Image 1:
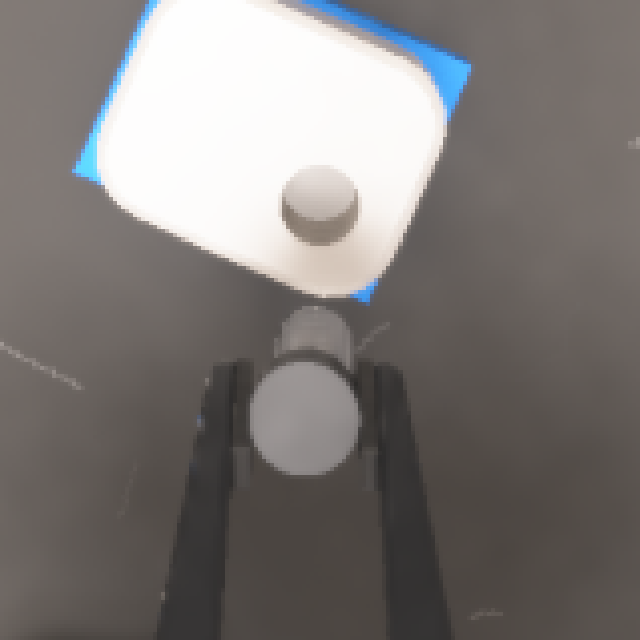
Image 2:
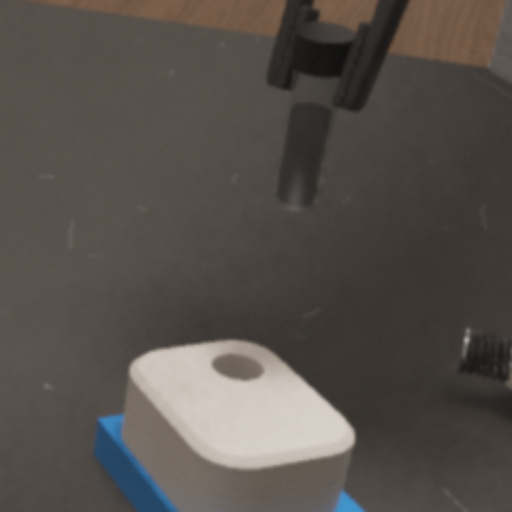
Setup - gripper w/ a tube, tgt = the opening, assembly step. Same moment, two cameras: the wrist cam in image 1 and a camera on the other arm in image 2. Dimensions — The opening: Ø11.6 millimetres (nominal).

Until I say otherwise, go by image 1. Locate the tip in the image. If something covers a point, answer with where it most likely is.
(315, 344)

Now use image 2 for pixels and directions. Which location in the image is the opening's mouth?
(237, 367)

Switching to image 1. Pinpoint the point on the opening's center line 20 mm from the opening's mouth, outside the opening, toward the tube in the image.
(320, 237)

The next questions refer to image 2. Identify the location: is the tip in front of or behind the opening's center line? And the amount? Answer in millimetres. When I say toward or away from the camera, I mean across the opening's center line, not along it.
7.5 mm behind

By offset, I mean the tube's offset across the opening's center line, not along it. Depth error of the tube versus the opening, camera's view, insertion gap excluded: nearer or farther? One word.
farther

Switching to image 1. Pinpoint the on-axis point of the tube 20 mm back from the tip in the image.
(309, 381)

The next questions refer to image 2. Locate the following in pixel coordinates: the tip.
(294, 201)

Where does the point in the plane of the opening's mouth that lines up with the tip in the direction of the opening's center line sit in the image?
(265, 355)

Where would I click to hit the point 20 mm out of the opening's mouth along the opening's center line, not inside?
(252, 285)

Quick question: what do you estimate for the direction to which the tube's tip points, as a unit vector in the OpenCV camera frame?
[-0.01, 0.83, 0.56]

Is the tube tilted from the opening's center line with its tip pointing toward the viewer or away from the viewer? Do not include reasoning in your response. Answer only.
away

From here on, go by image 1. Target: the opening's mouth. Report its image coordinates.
(319, 204)

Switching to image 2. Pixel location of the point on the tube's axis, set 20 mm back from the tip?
(311, 112)

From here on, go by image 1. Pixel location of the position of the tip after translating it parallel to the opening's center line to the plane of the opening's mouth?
(314, 269)

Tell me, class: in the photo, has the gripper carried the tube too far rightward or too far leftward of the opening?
It has carried it too far leftward.

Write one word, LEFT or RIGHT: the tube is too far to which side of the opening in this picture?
LEFT
